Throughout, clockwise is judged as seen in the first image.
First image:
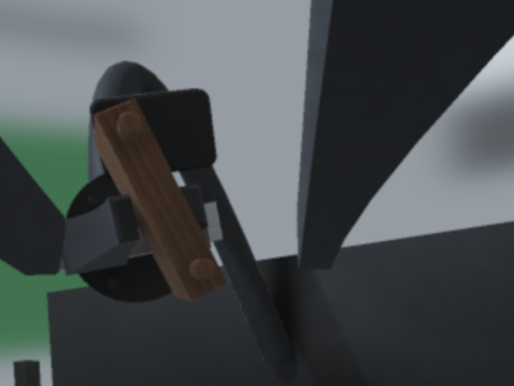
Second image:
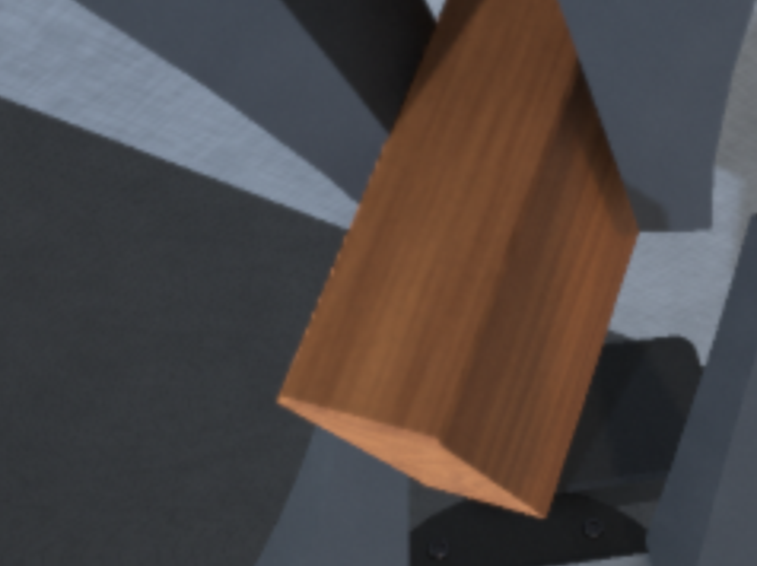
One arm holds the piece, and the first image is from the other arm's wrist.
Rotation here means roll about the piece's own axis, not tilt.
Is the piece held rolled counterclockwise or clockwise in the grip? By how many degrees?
counterclockwise, 16 degrees
